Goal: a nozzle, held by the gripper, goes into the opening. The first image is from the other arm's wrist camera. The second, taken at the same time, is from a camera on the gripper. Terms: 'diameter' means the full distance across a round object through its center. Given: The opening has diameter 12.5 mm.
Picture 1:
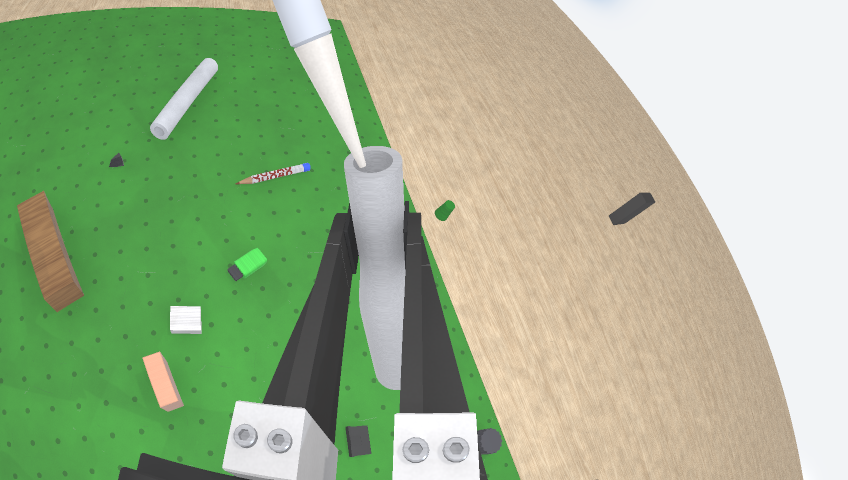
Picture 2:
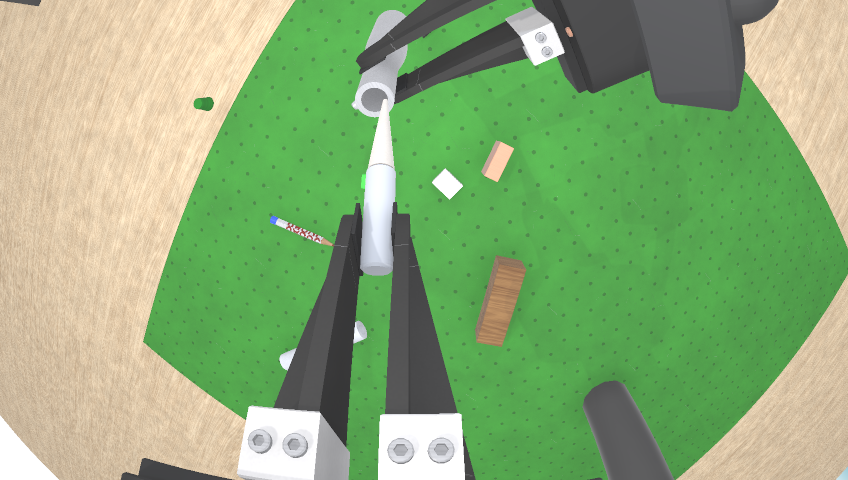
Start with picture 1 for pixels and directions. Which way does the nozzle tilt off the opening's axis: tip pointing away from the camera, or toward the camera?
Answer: toward

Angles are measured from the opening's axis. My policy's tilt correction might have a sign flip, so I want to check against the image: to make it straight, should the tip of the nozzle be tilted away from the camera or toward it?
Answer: The tip should be tilted away from the camera.

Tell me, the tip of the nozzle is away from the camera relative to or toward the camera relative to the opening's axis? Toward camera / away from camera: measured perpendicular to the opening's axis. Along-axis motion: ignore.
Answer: toward

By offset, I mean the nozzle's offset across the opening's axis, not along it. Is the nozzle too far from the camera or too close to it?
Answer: Too close to the camera, by 4 mm.

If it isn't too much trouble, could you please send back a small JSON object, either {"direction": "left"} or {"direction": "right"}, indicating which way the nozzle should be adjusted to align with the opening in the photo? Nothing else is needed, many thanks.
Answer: {"direction": "right"}

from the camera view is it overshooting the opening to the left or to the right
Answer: to the left

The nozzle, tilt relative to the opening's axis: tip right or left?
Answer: right

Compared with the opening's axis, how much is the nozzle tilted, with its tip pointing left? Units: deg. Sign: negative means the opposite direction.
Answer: -14.9
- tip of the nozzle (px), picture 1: (362, 166)
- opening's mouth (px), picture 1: (372, 161)
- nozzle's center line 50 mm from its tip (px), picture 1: (299, 7)
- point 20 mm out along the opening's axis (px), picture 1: (367, 102)
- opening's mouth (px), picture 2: (374, 100)
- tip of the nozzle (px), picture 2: (385, 100)
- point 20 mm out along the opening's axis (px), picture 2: (370, 119)
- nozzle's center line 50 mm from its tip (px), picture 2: (380, 193)
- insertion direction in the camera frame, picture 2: [-0.01, -0.71, 0.70]
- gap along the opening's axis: 1 mm
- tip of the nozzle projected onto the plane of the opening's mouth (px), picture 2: (385, 99)
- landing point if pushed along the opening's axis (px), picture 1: (363, 169)
